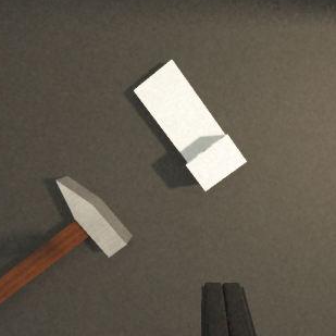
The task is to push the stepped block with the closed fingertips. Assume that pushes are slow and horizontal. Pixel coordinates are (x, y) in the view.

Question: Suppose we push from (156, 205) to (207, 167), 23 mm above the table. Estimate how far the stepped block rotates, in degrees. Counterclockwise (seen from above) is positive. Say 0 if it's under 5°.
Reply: 19
